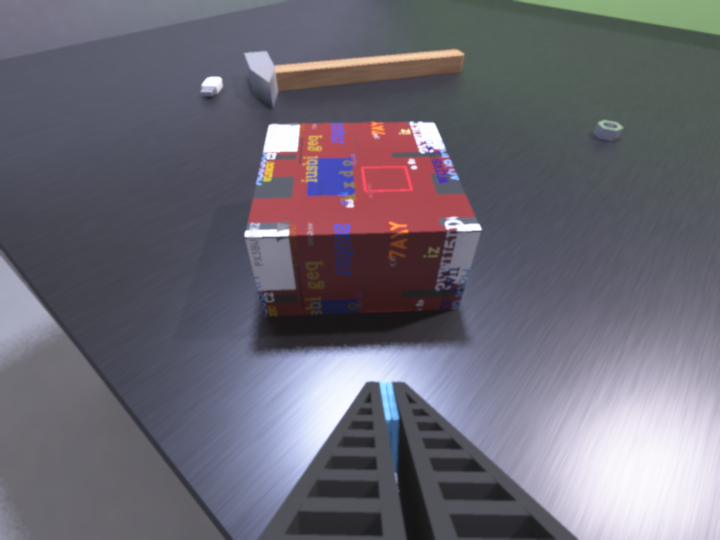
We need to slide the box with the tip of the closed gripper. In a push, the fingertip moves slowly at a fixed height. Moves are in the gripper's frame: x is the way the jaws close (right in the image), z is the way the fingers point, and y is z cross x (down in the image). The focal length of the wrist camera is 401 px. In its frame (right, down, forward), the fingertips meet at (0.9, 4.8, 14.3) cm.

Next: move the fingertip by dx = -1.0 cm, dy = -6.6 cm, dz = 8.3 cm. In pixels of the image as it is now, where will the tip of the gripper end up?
(359, 221)

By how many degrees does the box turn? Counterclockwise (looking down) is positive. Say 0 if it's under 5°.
0
